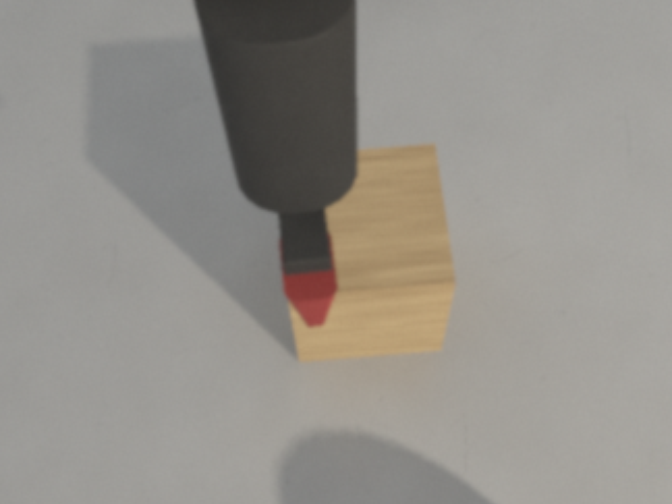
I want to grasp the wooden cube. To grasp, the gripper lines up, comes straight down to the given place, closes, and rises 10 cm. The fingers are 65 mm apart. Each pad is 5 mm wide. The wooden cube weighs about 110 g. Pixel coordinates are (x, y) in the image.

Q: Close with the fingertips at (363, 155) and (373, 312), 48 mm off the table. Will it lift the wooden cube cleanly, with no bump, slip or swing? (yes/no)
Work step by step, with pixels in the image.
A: Way in: clear.
The fingers overlap it by 9 mm from their tips.
Width at the pads: 56 mm
Once gripped, the pads press on it head-on.
Weight: about 110 g
Center of mass: (364, 258), 2 mm horizontally from the middle of where it's gripped
The pads can hold that.
Answer: yes
